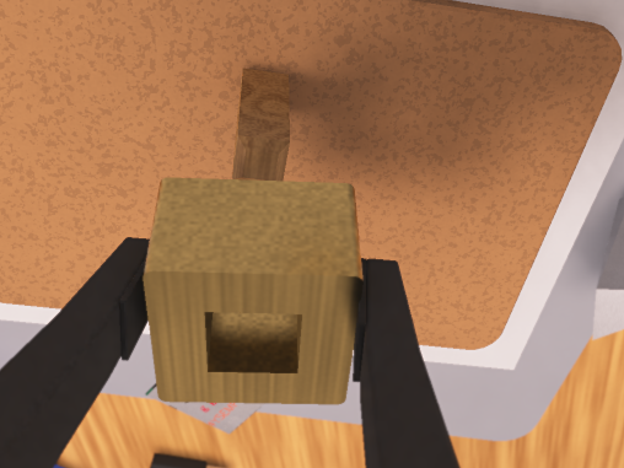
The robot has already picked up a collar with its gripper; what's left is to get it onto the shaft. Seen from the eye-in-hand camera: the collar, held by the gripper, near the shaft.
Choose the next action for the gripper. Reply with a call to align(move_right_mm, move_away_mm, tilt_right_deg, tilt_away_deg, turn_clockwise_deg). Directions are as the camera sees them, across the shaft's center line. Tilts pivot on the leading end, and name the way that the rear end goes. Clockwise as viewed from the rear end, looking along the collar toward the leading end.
align(0.1, -1.0, 0, -5, 6)
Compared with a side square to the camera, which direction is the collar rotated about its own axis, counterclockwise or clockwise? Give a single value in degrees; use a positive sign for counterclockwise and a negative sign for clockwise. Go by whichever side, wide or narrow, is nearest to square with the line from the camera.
0.9
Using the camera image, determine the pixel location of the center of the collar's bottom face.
[256, 249]
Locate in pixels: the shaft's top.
[260, 166]
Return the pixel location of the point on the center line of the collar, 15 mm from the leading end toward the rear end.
[254, 320]
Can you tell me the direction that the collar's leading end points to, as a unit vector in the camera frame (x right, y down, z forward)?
[-0.02, -0.70, 0.71]
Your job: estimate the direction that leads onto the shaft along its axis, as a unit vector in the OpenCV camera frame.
[-0.03, -0.63, 0.78]
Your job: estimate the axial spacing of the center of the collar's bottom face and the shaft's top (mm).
22.7 mm
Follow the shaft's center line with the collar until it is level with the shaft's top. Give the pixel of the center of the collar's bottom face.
[259, 170]
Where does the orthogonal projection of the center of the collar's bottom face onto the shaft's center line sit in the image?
[257, 244]
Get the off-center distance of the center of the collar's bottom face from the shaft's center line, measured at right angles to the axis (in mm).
1.0 mm
